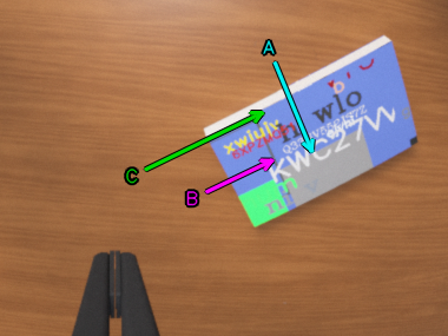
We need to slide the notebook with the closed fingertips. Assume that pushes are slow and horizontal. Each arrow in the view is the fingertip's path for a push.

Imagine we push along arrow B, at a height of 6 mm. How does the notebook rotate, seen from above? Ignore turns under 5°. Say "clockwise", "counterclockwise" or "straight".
straight
